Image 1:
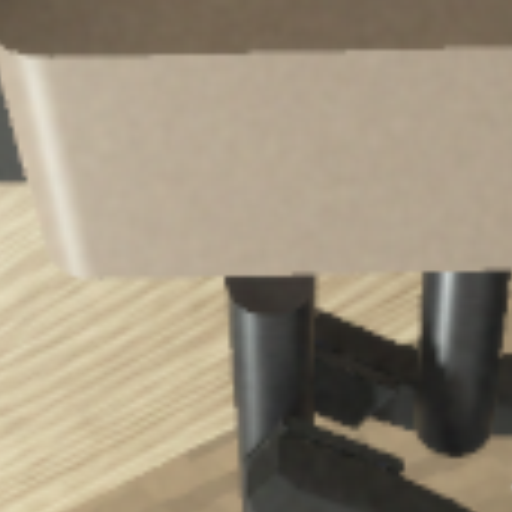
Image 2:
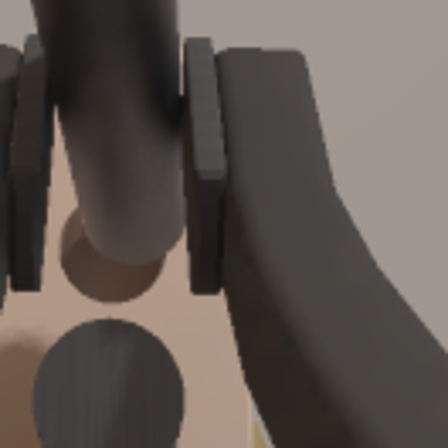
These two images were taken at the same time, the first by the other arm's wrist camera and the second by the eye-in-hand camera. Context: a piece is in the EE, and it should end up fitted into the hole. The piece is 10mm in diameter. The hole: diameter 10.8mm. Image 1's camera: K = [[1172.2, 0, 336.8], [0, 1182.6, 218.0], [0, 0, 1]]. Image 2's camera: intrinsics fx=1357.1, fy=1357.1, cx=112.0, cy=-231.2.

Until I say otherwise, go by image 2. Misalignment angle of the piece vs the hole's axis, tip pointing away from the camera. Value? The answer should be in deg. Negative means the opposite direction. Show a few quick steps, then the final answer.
If it were straight, the piece would be seen about 18° from end-on
It's seen about 20° from end-on
Its back end leans 20 - 18 = 2° farther from the camera, so its tip points closer to the camera
So: -2

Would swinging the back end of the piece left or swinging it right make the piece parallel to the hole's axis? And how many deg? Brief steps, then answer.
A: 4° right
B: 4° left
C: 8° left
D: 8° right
Tip at (134, 210)
30 mm back along its center line: (114, 68)
If it were straight, that would be at (140, 82)
The difference has a component of 26.3 px left
At about 13.29 px/mm, that's 26.3 / 13.29 = 2.0 mm
Its back end leans asin(2.0 / 30) = 4° that way, so its tip points right
So: A

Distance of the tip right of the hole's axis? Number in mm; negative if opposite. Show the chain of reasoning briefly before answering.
Tip at (134, 210), hole at (112, 247)
Gap along the axis ≈ 12.1 mm
Pushed straight in, it lands at (132, 248)
Its miss has a component of 20.4 px right
Scale that way ≈ 9.98 px/mm
Offset = 20.4 / 9.98 = 2.0 mm
So: 2.0
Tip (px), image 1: (270, 279)
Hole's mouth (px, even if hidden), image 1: (263, 185)
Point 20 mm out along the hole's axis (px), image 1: (273, 313)
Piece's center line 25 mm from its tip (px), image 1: (274, 406)
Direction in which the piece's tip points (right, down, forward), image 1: [0.02, -0.67, -0.74]
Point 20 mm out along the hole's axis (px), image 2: (112, 180)
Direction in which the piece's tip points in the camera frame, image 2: [0.06, 0.61, 0.79]
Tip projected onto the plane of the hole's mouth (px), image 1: (264, 198)
